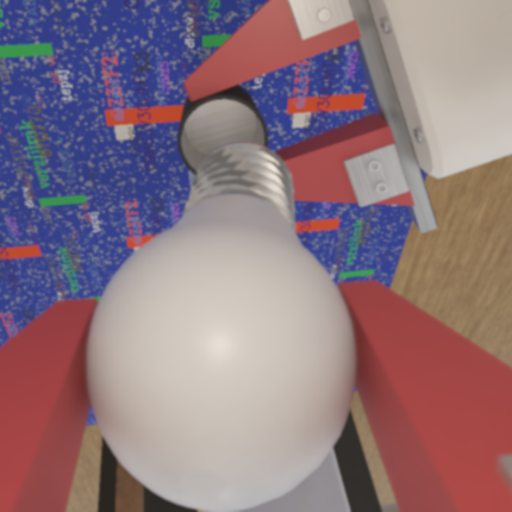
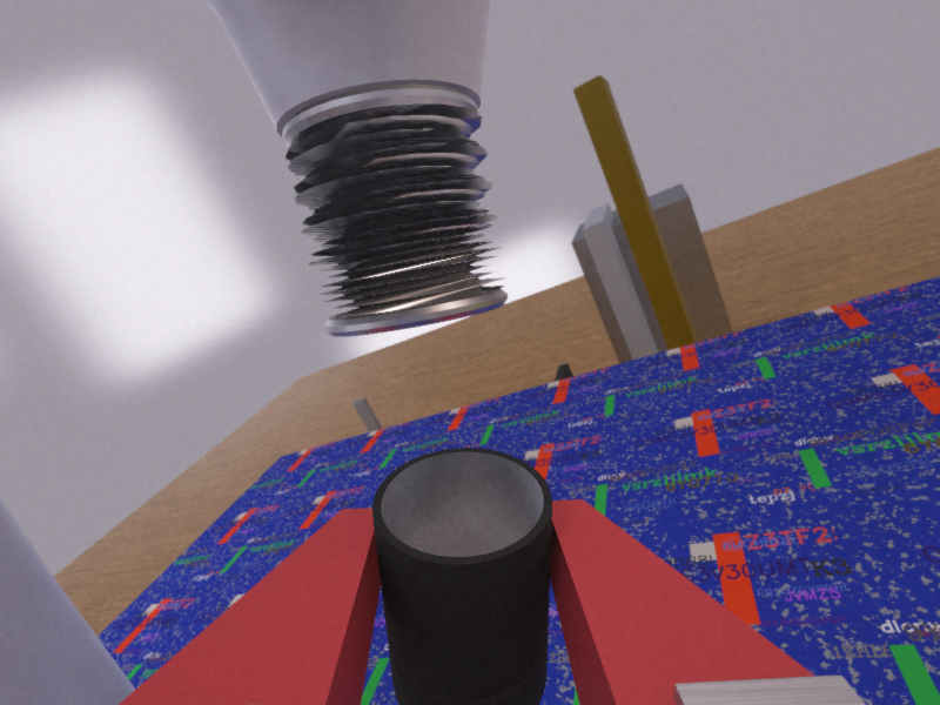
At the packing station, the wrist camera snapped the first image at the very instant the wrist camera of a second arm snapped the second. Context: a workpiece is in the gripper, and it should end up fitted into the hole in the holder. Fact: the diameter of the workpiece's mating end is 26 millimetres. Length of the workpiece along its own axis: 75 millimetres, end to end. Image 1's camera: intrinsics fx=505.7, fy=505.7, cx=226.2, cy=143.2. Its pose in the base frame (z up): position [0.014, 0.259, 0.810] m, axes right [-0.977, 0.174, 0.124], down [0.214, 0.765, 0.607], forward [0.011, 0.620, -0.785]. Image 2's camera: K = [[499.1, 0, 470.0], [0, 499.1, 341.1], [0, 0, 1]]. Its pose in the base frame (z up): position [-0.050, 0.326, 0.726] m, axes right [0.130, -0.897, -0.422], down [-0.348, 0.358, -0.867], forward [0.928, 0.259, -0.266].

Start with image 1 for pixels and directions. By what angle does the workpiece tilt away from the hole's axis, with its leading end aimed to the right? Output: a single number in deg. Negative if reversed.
10
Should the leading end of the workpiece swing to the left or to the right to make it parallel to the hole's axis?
left
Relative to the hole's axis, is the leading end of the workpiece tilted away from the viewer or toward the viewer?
toward
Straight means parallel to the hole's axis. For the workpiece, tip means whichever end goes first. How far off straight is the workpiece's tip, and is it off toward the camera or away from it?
10°, toward the camera
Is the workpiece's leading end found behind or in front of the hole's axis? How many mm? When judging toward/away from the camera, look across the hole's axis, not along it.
4.3 mm behind
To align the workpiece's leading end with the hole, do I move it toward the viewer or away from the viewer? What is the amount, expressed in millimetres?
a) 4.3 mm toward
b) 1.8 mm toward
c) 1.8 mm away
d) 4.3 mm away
a
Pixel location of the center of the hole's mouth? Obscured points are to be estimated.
(223, 140)
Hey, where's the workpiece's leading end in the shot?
(244, 183)
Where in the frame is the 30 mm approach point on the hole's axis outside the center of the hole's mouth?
(227, 168)
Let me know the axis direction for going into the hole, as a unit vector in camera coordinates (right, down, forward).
[-0.04, -0.25, 0.97]
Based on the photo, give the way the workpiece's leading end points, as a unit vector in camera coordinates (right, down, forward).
[0.10, -0.44, 0.89]
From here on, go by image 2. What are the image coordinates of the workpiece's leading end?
(418, 318)
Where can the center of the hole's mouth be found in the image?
(462, 496)
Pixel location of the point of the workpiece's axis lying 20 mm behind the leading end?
(390, 168)
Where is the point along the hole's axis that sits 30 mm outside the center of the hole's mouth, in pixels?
(454, 323)
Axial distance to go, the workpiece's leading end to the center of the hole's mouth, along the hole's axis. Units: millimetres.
31.8 mm
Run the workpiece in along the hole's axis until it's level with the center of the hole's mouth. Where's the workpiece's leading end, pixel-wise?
(432, 508)
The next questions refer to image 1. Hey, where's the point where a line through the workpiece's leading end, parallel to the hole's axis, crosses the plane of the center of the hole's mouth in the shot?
(236, 151)
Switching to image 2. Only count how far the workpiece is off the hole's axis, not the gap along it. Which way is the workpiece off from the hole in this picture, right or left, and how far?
Left, 5.0 mm
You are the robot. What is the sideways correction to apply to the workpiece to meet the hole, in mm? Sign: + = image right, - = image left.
+5.0 mm
